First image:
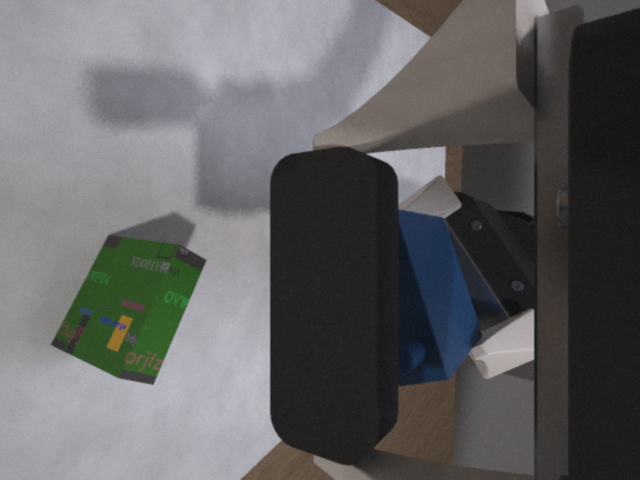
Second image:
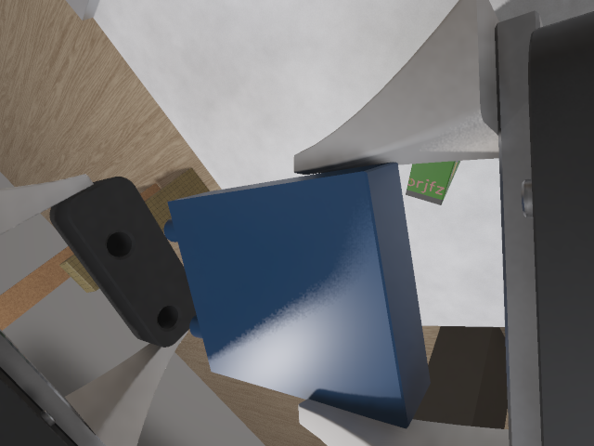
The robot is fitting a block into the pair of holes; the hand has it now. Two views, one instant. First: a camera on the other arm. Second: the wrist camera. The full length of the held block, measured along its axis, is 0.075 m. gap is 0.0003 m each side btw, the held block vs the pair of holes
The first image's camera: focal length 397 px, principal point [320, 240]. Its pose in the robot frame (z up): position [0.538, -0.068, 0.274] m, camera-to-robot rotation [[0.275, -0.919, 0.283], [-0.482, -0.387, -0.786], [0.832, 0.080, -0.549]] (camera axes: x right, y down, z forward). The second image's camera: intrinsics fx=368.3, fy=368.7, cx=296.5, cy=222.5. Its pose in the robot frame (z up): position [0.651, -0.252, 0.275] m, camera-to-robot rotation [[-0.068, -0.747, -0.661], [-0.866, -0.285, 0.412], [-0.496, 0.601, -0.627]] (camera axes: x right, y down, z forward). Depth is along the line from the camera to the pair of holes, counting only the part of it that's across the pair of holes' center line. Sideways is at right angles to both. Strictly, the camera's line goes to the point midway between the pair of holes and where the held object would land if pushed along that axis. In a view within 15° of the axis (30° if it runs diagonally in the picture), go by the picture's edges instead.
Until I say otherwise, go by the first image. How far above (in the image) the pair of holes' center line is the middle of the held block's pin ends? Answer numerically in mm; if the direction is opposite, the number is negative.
1.7
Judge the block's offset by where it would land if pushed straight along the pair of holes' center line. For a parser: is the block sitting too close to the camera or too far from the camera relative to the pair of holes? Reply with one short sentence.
It is too far from the camera.
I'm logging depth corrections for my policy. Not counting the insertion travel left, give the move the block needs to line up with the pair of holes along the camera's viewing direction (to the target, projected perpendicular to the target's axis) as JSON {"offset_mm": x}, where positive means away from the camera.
{"offset_mm": -3.6}
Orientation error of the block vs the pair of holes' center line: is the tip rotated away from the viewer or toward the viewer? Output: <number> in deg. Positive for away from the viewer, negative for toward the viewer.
-1.7
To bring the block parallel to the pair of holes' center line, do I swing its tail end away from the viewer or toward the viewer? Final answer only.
toward
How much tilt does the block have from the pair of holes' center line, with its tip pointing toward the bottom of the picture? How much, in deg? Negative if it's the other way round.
0.9
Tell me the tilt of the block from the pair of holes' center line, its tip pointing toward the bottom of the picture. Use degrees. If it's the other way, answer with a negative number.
0.9
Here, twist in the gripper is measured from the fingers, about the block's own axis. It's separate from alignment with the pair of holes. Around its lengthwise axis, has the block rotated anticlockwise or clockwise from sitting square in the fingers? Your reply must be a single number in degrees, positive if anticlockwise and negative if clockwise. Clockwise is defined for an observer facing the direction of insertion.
14.9
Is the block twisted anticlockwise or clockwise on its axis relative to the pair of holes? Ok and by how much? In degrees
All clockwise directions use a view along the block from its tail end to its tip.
clockwise, 17.8°
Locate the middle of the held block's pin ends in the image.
[382, 303]
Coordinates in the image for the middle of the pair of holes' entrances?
[363, 316]
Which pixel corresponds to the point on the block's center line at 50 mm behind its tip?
[429, 285]
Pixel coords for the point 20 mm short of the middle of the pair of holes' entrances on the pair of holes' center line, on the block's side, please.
[395, 305]
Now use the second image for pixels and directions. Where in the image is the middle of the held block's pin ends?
[186, 278]
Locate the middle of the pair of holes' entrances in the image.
[146, 282]
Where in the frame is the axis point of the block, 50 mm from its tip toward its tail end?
[307, 286]
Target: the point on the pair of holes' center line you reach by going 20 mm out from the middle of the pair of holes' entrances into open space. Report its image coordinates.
[178, 287]
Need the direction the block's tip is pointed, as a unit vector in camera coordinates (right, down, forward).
[-0.79, 0.05, 0.61]
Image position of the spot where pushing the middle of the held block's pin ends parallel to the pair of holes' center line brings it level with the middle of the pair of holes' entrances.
[154, 275]
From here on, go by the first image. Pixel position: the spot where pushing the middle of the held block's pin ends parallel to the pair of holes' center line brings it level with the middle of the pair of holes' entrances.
[349, 313]
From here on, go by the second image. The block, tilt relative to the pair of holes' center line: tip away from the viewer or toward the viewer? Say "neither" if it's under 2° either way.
neither
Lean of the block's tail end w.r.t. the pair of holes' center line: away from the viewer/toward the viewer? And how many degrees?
away, 1.2°
